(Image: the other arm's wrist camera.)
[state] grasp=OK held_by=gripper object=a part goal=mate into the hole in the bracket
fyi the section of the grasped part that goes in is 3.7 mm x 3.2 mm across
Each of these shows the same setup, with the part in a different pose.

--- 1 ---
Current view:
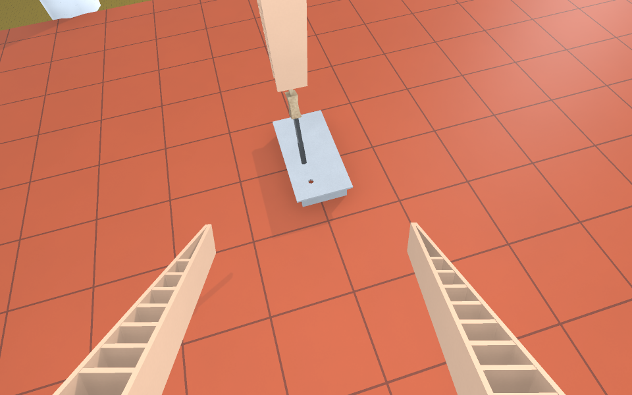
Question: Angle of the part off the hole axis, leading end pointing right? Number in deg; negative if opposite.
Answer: 3
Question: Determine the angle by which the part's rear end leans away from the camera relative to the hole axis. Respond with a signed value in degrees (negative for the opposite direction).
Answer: 19
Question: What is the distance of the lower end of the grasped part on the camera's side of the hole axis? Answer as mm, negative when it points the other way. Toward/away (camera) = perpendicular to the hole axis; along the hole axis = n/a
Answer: 1
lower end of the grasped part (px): (304, 162)
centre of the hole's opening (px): (310, 181)
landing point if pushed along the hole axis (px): (306, 182)

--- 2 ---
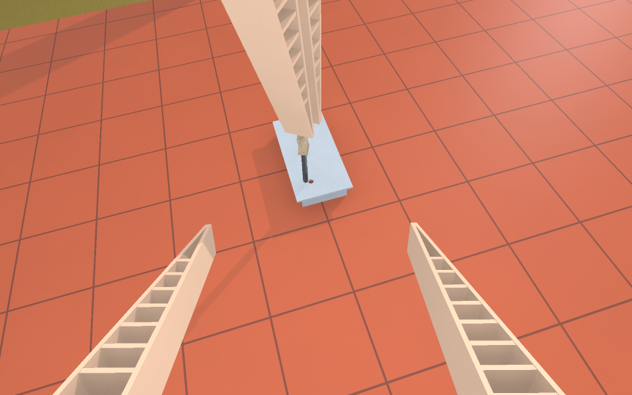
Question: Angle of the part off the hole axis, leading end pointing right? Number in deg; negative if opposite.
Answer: -2
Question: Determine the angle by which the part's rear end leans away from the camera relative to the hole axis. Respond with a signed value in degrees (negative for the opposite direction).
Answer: -1
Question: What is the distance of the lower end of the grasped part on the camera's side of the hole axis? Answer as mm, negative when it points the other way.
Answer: 1
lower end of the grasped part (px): (305, 180)
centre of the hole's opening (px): (310, 181)
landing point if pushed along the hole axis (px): (305, 182)

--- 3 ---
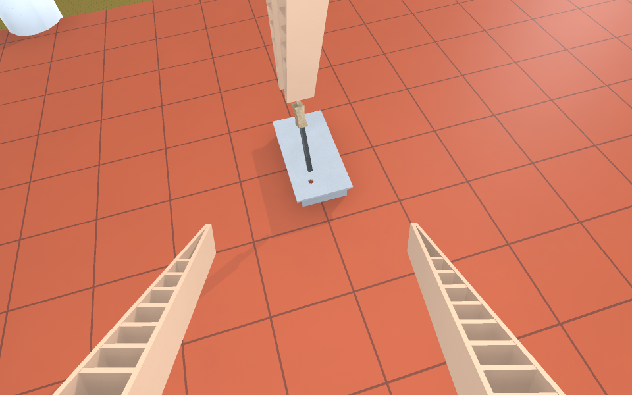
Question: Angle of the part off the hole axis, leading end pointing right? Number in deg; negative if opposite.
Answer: 4
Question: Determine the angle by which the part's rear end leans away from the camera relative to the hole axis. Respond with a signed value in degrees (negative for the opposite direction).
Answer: 22
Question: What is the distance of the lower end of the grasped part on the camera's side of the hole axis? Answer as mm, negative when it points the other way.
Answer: -2
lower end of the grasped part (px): (310, 170)
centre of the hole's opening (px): (310, 181)
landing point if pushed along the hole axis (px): (311, 179)

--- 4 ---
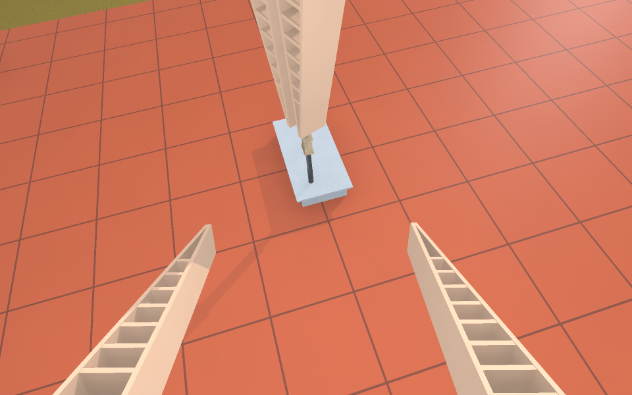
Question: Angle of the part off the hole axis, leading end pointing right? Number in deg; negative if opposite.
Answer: 0
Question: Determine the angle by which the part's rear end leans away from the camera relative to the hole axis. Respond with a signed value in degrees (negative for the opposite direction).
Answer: 0
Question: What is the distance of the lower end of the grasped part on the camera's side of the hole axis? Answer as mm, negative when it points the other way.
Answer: 0
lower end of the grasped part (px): (311, 181)
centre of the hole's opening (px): (310, 181)
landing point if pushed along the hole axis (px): (311, 181)

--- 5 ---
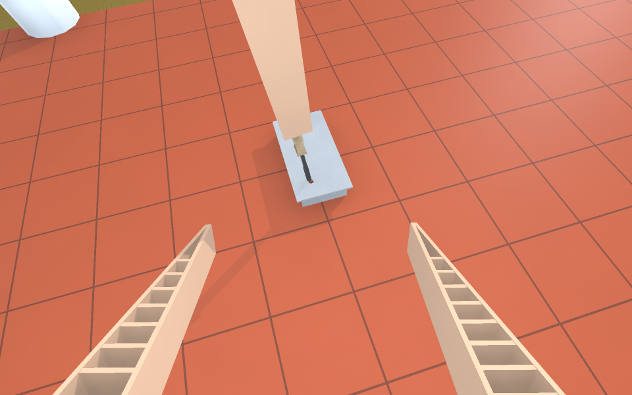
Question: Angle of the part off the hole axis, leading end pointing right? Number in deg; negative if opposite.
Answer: 5
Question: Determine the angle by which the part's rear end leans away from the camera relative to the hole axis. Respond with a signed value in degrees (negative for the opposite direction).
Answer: -2
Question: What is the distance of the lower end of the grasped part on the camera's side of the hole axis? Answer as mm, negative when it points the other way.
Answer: -2
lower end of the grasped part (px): (309, 179)
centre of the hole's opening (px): (310, 181)
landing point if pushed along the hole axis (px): (309, 179)

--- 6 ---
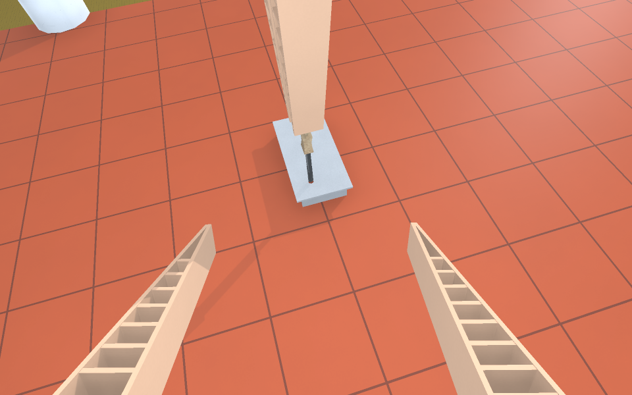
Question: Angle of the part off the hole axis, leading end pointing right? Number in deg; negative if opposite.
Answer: 0
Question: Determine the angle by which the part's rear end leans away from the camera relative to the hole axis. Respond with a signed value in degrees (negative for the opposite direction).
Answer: 0
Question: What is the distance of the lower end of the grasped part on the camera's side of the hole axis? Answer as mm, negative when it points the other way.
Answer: 0
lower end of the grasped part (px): (310, 180)
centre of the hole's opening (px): (310, 181)
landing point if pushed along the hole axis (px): (310, 181)

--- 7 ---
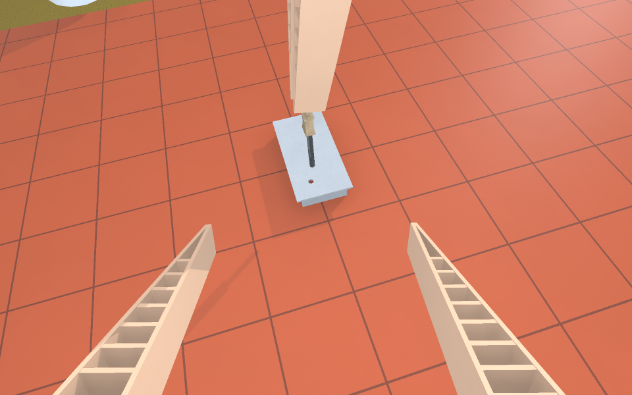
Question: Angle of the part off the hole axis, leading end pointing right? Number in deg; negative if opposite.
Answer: 0
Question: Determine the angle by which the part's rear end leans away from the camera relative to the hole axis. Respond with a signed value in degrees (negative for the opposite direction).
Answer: 0
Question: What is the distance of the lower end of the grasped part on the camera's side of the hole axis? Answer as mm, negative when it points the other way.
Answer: -2
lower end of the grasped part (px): (312, 165)
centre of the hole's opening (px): (310, 181)
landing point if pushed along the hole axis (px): (313, 179)
